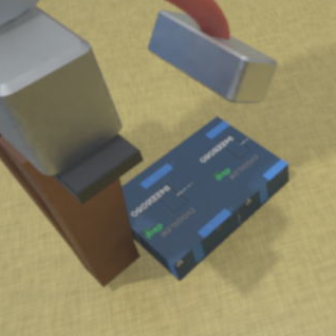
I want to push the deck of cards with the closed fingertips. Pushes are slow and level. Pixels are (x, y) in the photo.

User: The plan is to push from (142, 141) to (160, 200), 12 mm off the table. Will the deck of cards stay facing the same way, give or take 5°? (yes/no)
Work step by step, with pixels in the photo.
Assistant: In the photo, it goes mostly down.
The center of mass is at (200, 190).
The push's line passes left of the center of mass.
Pushing down, left of the center of mass, turns it counterclockwise.
Answer: no
